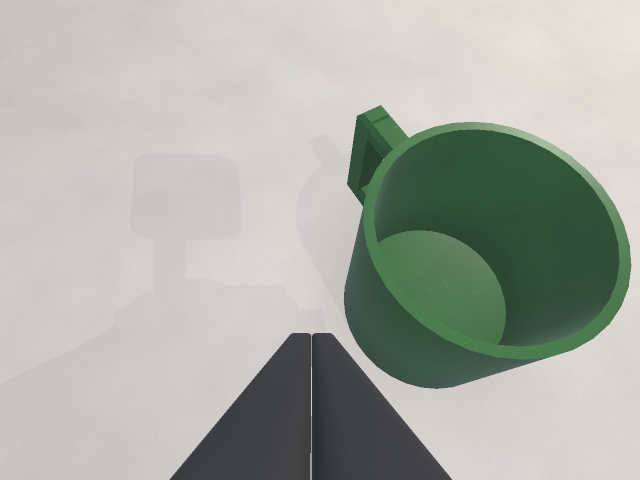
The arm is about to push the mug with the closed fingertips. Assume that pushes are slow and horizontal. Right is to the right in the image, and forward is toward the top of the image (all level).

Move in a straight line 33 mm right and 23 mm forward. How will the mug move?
It slides along with almost no turn.

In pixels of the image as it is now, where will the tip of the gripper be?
(408, 273)

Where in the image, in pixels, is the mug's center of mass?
(438, 266)

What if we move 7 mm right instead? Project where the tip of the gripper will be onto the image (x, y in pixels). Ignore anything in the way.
(334, 341)

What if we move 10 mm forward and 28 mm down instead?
(311, 330)

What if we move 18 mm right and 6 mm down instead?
(364, 345)

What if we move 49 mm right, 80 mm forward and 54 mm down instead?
(406, 209)
